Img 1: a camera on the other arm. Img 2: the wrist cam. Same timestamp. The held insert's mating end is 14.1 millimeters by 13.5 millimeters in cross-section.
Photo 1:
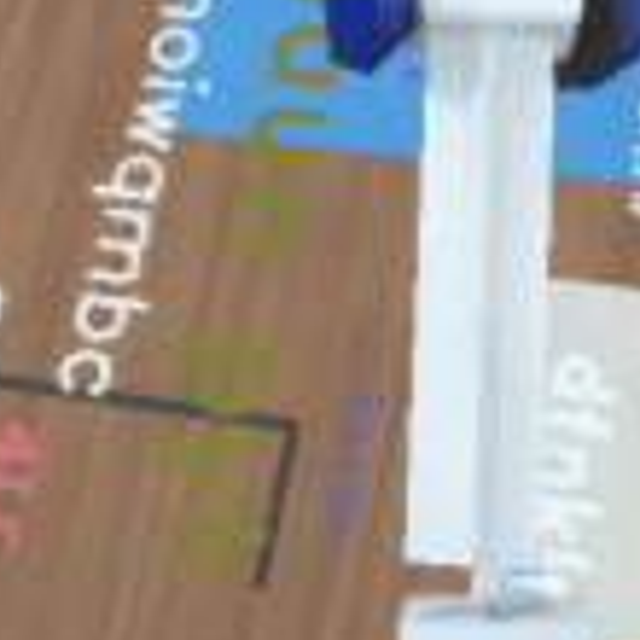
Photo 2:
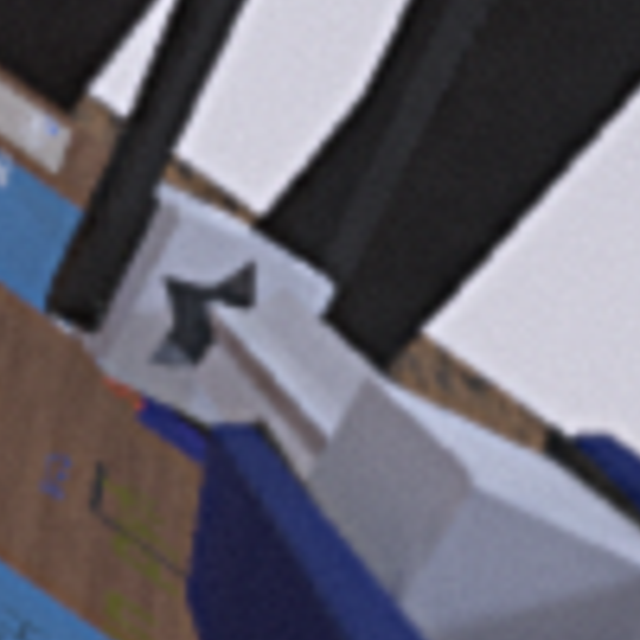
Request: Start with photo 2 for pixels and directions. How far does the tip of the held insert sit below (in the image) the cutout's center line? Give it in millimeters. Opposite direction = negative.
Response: 0.7
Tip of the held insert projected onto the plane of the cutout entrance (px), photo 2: (240, 334)
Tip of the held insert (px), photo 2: (251, 345)
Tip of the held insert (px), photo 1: (471, 562)
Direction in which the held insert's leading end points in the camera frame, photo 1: [-0.04, 0.98, -0.19]

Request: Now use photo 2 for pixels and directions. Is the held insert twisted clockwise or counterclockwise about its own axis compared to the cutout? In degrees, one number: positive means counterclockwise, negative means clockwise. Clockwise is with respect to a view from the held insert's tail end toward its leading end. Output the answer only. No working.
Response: 0

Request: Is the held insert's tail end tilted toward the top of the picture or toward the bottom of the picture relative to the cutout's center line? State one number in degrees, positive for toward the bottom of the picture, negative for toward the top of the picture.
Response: 0

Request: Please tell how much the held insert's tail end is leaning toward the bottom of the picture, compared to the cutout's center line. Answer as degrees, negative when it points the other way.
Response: 0
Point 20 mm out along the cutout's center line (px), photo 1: (497, 418)
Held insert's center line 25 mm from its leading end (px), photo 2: (307, 406)
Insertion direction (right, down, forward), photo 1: [0.00, 0.99, -0.17]
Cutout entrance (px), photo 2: (217, 328)
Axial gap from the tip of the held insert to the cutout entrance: 5.0 mm
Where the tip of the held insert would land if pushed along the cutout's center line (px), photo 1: (471, 610)

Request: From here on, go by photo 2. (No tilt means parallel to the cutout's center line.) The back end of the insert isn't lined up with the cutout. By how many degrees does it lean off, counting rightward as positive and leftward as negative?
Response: -3°

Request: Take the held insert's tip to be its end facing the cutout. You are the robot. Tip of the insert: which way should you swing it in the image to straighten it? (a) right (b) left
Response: b
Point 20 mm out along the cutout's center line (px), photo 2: (264, 373)
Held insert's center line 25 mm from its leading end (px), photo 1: (480, 326)
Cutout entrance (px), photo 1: (498, 609)
